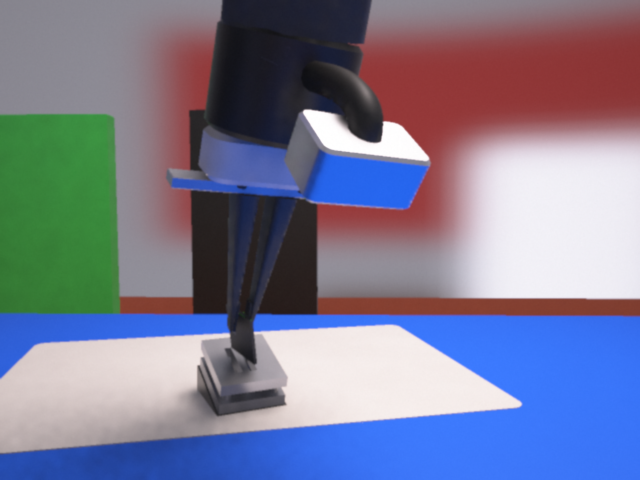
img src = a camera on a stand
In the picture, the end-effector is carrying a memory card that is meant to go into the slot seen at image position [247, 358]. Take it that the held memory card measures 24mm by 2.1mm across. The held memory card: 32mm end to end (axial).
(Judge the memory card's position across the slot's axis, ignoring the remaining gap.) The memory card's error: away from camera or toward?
Toward the camera.
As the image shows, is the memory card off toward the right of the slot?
No
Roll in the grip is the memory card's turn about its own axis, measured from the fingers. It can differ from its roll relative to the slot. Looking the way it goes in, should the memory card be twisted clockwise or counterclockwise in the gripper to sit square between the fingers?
It should be twisted clockwise in the gripper.
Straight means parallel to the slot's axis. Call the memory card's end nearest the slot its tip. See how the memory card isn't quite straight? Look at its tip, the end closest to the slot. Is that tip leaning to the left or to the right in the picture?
Right
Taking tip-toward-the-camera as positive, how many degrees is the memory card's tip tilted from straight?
-4 degrees
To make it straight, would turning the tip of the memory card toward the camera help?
Yes
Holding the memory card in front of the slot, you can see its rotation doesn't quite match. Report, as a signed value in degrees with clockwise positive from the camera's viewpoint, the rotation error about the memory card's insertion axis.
-19 degrees
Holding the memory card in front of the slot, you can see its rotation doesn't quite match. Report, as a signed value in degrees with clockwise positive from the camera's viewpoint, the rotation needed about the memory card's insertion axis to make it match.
+19 degrees
